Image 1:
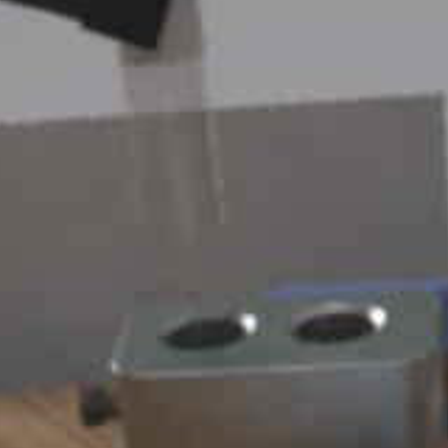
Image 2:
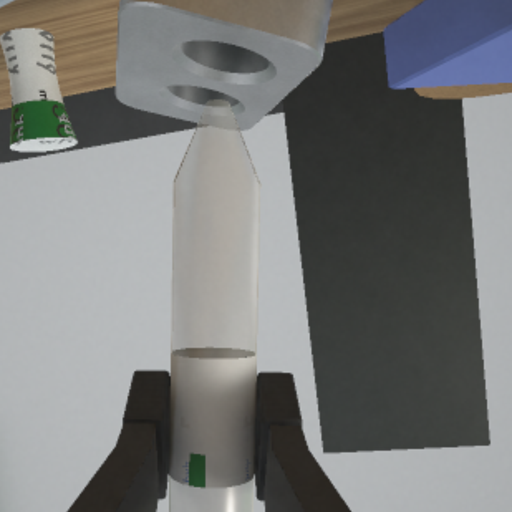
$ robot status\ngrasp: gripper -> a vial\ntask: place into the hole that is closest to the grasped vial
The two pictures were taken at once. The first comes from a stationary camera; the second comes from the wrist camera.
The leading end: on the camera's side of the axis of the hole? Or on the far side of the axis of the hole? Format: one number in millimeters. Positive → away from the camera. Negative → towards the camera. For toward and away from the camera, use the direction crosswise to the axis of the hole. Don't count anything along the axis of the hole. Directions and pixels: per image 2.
-2.0

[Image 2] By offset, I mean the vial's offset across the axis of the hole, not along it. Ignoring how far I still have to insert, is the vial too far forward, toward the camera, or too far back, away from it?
It's too far forward.
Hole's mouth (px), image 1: [205, 329]
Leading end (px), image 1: [193, 294]
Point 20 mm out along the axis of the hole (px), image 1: [195, 255]
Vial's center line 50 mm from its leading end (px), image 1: [167, 94]
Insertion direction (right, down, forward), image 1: [0.09, 0.84, 0.53]
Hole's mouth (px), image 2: [223, 64]
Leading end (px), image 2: [218, 102]
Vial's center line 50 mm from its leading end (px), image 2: [214, 316]
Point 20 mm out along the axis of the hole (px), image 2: [209, 148]
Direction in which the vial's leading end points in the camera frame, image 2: [0.02, -1.00, -0.06]
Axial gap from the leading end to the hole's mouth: 9.6 mm
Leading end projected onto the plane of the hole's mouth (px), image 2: [225, 61]
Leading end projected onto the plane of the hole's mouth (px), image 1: [197, 329]
